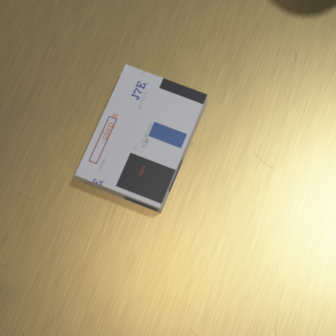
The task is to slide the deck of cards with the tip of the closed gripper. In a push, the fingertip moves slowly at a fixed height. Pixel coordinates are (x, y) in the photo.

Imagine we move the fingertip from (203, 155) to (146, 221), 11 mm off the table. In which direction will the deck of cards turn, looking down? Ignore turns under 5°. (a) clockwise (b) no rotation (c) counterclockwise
a
